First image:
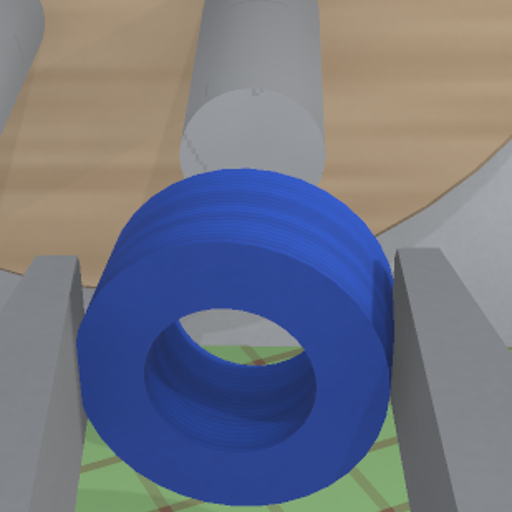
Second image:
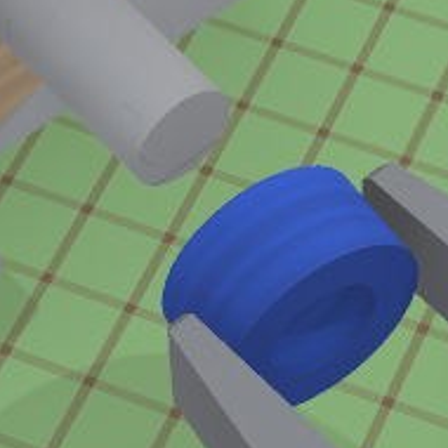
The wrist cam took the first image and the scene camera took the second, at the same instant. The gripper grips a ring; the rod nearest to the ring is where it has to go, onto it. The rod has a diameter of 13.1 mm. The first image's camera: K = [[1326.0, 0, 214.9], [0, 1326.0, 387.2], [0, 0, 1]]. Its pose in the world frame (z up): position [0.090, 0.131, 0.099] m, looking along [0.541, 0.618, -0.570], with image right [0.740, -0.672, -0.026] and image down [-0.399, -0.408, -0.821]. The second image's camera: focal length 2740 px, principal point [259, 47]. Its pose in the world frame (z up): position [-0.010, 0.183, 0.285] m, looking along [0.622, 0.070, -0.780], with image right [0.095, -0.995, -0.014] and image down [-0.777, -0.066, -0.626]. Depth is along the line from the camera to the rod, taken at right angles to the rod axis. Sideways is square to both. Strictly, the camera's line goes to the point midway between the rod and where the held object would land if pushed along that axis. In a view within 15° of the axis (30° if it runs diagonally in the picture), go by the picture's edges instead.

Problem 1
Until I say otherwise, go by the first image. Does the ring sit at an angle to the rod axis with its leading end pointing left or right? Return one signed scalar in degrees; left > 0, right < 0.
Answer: -6

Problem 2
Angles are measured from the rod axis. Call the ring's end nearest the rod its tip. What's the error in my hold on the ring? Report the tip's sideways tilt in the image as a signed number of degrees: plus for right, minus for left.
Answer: 6°
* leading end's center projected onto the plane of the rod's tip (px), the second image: [186, 179]
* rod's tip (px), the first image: [252, 157]
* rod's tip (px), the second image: [183, 138]
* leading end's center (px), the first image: [250, 299]
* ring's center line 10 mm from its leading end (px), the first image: [234, 364]
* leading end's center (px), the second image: [256, 249]

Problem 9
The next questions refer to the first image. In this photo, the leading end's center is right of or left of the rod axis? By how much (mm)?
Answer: right, 0.5 mm
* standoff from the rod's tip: 12.2 mm

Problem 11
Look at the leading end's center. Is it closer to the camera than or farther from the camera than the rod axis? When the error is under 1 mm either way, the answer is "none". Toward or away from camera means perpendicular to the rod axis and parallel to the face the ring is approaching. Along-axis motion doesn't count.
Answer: farther

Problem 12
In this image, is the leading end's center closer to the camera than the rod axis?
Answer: no
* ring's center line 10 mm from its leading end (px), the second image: [309, 313]
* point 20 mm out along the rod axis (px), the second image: [302, 255]
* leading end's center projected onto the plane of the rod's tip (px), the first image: [253, 231]
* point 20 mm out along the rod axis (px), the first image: [245, 268]
